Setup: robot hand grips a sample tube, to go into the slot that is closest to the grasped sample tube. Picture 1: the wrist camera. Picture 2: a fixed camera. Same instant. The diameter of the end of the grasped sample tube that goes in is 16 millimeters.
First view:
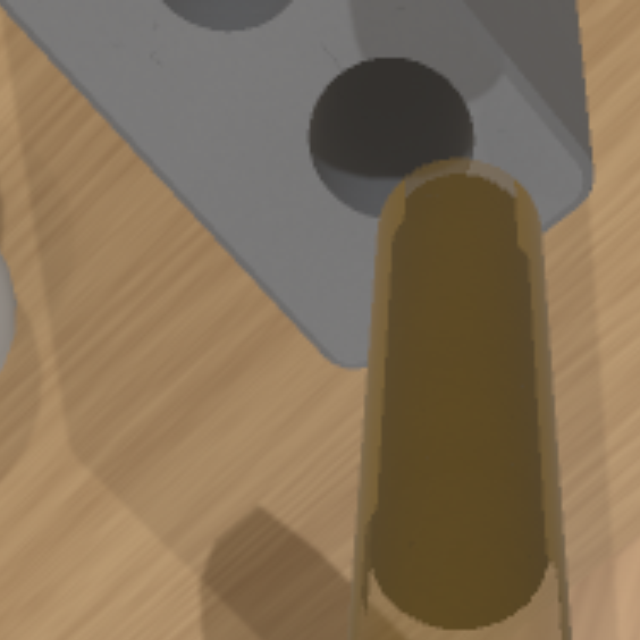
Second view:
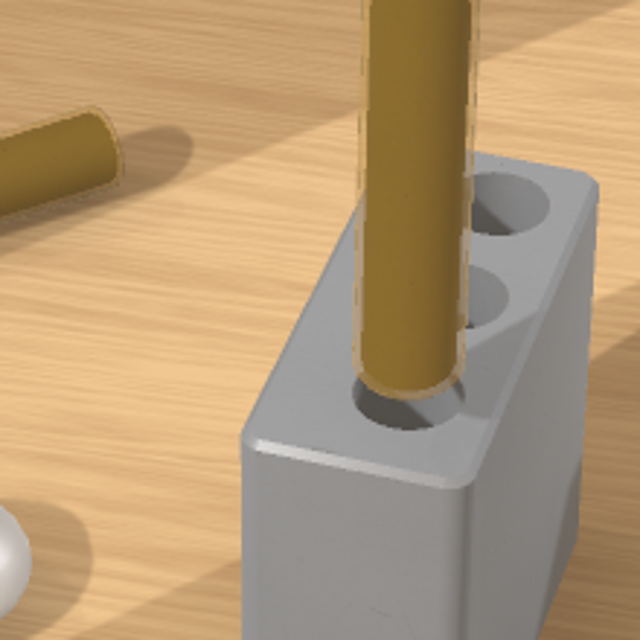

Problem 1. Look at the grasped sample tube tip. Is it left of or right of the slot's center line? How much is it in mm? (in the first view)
Right, 7.2 mm

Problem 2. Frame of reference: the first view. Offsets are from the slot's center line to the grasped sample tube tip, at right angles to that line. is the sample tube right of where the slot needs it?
yes

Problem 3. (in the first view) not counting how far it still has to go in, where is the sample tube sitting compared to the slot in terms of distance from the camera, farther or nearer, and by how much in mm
farther, 4.7 mm

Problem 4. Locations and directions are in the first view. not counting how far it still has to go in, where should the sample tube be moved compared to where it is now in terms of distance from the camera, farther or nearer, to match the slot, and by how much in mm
nearer, 4.7 mm
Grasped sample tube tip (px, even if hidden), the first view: [459, 234]
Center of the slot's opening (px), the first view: [391, 140]
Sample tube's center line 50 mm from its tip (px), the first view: [459, 479]
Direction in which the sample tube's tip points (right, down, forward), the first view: [0.00, -0.59, 0.81]
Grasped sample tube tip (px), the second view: [408, 368]
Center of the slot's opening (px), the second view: [408, 394]
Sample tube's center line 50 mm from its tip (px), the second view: [418, 80]
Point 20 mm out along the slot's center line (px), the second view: [411, 285]
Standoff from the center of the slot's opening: 11.7 mm
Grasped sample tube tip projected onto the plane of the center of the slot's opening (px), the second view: [406, 431]
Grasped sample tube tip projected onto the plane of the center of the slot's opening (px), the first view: [460, 189]
